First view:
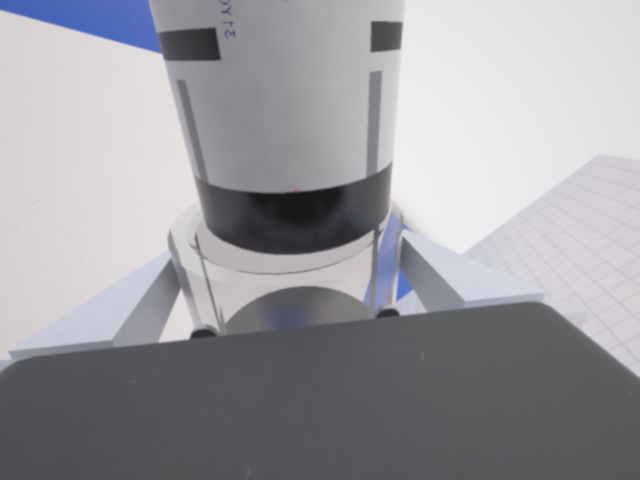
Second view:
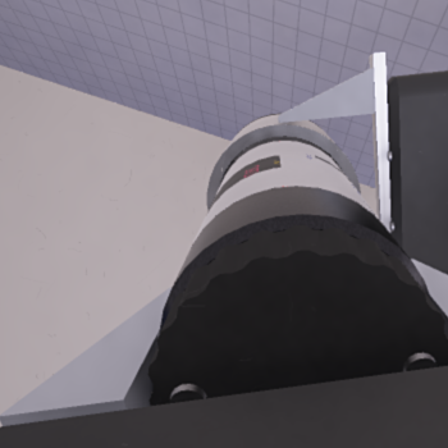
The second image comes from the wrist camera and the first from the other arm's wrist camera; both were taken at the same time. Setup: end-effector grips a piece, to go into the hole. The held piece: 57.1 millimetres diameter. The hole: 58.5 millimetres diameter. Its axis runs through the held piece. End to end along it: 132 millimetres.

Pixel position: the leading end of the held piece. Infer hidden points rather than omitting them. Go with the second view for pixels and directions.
(285, 198)
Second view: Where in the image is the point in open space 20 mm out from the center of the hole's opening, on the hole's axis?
(286, 217)
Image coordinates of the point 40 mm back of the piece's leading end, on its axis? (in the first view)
(286, 68)
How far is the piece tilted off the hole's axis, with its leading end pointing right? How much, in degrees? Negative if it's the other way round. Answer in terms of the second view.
-1
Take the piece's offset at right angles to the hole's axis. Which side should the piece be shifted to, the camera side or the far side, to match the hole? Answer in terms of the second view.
The far side, 3.5 mm.
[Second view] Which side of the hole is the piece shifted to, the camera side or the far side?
The camera side, 3.5 mm.
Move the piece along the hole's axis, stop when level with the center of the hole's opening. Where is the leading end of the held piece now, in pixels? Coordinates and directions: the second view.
(285, 197)
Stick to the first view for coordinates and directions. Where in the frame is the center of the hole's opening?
(287, 214)
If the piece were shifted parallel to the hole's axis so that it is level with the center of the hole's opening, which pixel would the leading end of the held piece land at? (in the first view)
(298, 213)
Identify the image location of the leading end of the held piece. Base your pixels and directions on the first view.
(298, 207)
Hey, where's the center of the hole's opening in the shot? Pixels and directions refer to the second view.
(285, 204)
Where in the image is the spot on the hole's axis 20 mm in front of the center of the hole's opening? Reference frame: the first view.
(281, 153)
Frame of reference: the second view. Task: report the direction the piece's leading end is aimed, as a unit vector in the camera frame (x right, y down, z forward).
[-0.11, -0.39, 0.91]
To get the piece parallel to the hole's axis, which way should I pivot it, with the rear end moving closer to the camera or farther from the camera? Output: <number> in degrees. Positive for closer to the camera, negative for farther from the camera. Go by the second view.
0
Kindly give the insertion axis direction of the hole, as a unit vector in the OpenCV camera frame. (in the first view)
[0.04, 0.87, 0.50]
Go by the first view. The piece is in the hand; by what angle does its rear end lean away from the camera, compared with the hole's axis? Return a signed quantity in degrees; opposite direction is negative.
-1
